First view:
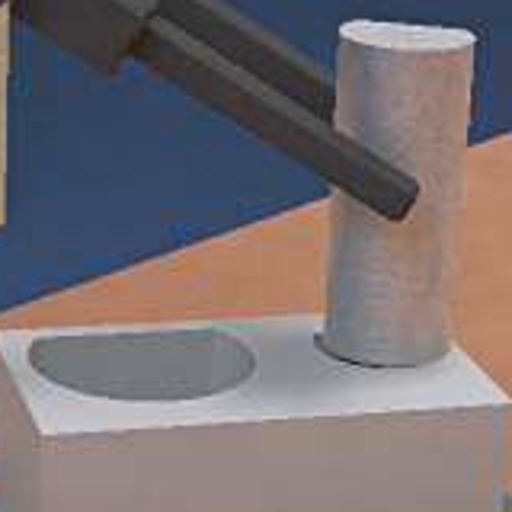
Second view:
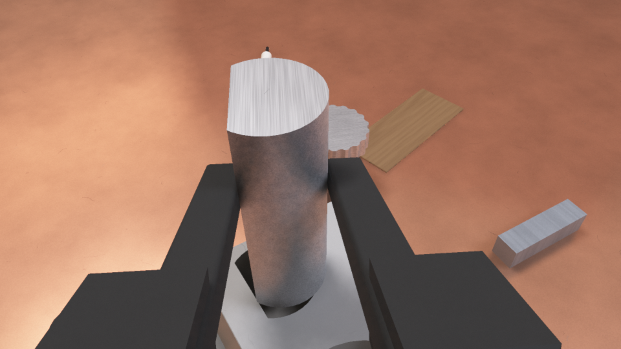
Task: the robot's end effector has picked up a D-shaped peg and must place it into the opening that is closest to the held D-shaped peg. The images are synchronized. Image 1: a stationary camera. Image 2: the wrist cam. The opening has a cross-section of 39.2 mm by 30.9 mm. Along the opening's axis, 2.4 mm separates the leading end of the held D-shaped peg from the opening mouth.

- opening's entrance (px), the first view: [377, 343]
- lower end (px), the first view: [386, 342]
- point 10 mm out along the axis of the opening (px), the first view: [379, 313]
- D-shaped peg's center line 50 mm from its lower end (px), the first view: [397, 183]
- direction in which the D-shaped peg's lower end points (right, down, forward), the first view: [-0.06, 0.93, 0.37]
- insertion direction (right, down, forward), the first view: [-0.08, 0.92, 0.38]
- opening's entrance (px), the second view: [273, 277]
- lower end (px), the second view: [282, 267]
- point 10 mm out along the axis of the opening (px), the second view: [272, 264]
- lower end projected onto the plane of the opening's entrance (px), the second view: [282, 270]
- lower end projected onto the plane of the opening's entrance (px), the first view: [386, 349]
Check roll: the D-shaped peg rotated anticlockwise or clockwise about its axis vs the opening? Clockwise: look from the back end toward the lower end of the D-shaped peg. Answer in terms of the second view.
clockwise
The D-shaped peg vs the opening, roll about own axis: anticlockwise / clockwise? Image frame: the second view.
clockwise
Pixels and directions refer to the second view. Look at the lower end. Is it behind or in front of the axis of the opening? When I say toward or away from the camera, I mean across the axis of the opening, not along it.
behind
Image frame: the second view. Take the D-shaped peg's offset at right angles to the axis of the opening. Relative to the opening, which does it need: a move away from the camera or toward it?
toward
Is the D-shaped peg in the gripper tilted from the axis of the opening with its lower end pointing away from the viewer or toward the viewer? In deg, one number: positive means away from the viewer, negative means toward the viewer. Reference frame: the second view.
1.2
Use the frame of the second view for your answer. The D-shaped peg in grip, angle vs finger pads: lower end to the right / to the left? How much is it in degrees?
right, 0.9 degrees
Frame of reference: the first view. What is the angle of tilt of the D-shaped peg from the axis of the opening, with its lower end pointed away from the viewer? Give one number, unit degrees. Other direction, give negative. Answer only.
-0.6
